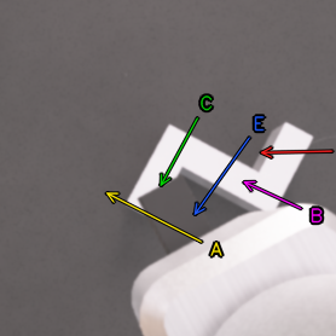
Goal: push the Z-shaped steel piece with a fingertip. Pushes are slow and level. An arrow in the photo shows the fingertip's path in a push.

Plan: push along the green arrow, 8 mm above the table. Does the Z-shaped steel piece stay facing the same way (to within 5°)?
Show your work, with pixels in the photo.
The push goes from [197, 118] to [161, 184].
In the photo, it goes mostly down.
The center of mass is at [216, 172].
The push's line passes left of the center of mass.
Pushing down, left of the center of mass, turns it counterclockwise.
Answer: No
